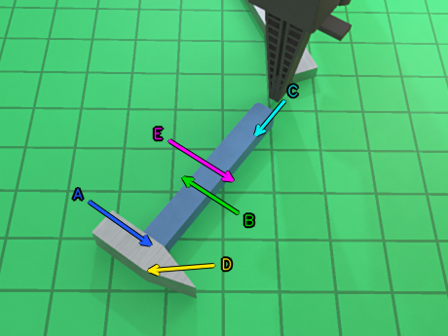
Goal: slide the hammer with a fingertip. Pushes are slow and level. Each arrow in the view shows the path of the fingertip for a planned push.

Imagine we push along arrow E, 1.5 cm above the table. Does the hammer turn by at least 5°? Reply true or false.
true
